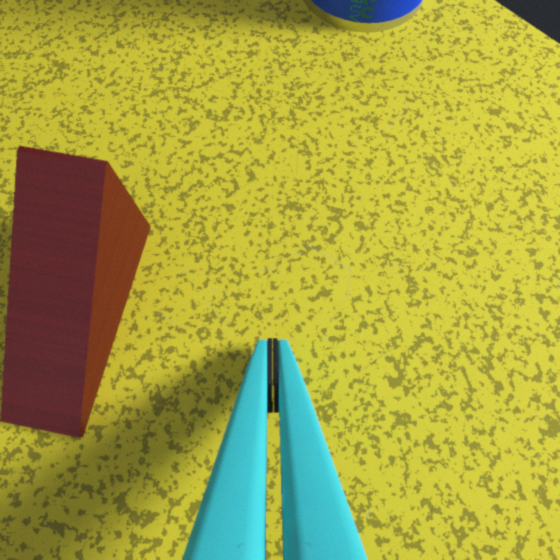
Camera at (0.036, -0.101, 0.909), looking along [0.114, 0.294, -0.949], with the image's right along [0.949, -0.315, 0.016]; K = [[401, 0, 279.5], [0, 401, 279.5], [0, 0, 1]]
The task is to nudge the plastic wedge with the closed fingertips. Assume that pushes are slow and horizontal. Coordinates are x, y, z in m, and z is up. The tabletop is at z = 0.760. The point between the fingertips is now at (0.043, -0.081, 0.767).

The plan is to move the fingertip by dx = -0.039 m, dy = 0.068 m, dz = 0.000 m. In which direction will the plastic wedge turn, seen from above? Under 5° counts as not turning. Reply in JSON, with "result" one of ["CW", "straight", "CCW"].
{"result": "CCW"}
